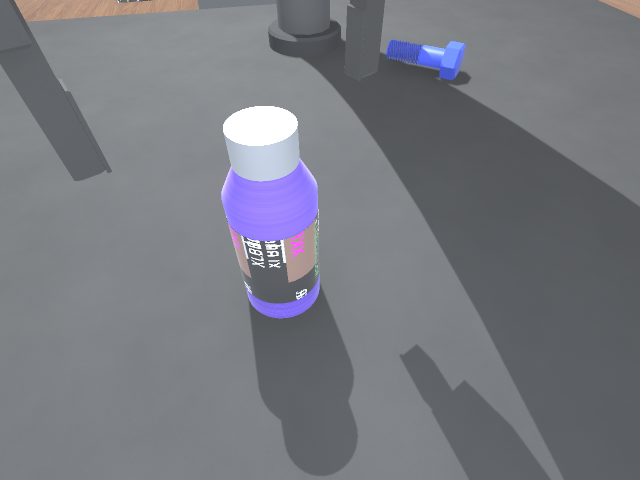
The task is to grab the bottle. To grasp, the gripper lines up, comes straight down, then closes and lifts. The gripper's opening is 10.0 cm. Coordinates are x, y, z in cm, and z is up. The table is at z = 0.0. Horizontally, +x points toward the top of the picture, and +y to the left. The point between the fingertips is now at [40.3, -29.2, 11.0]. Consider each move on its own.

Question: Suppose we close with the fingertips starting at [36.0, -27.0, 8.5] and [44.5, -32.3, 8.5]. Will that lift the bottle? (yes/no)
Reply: yes

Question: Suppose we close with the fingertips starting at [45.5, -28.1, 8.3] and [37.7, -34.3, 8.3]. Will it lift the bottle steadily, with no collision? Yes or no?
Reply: No

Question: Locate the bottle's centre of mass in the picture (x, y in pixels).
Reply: [275, 232]

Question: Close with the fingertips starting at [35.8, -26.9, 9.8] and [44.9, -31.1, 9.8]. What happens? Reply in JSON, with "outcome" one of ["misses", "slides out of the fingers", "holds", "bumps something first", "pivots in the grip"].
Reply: {"outcome": "holds"}

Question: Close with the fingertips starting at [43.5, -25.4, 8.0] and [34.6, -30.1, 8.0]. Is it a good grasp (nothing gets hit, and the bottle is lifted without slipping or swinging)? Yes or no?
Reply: No

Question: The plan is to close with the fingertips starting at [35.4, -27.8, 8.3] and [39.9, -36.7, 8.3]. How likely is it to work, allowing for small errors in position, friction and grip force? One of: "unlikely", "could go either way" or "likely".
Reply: unlikely

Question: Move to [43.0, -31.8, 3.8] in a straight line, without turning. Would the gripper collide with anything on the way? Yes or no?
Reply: Yes

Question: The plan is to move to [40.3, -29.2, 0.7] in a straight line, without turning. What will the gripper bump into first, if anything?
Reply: The bottle

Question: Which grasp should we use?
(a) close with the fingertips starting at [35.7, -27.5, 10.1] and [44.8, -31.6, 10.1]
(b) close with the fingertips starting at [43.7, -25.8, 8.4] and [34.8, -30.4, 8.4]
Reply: (a)

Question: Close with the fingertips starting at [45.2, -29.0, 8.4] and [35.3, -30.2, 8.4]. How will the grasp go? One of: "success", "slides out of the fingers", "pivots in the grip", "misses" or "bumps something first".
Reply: success

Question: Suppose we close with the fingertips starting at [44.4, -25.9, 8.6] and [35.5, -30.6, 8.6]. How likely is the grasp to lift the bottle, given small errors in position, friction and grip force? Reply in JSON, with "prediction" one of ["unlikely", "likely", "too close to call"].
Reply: {"prediction": "unlikely"}

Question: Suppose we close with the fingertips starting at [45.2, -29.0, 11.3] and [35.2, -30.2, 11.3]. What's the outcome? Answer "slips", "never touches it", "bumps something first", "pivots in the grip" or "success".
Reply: never touches it

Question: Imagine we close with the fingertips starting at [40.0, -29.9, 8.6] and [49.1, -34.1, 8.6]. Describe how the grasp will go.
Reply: A finger hits the bottle on the way in.

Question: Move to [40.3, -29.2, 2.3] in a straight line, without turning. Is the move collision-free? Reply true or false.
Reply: false
